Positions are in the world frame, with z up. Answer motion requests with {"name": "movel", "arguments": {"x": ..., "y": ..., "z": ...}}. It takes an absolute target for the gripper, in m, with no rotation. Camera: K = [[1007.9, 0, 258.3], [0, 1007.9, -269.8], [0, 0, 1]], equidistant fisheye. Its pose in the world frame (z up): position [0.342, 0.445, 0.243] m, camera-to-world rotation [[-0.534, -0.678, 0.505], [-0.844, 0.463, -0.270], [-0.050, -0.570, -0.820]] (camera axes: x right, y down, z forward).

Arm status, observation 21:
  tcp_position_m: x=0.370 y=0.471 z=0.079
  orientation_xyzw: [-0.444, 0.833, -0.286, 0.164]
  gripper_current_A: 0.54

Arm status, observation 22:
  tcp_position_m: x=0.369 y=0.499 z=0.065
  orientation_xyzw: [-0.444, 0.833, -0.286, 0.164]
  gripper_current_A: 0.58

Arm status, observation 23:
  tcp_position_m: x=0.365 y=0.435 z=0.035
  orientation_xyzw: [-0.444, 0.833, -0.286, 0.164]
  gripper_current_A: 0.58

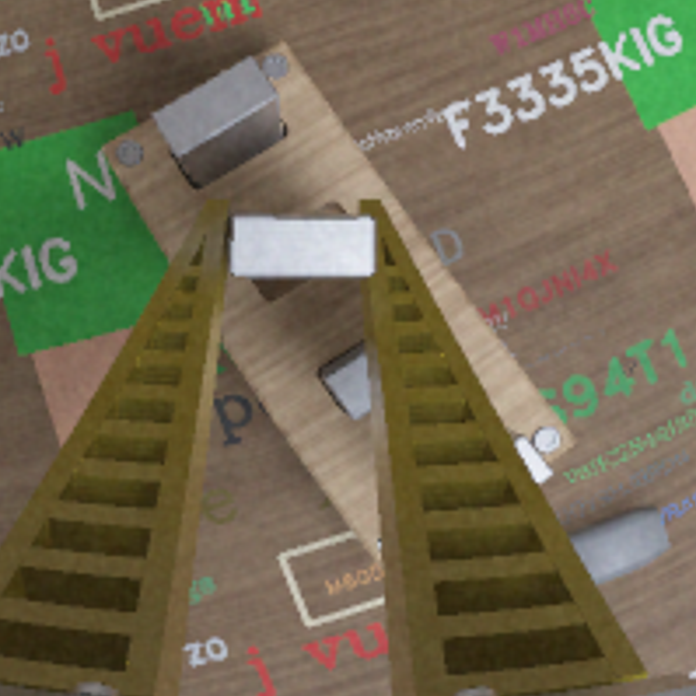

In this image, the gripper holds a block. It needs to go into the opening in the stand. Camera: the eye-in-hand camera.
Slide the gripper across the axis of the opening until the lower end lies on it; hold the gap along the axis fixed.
{"name": "movel", "arguments": {"x": 0.361, "y": 0.433, "z": 0.035}}
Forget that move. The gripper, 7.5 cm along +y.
{"name": "movel", "arguments": {"x": 0.365, "y": 0.510, "z": 0.035}}
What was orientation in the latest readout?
[-0.444, 0.833, -0.286, 0.164]
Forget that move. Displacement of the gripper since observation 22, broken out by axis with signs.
x=-0.004 y=-0.064 z=-0.030
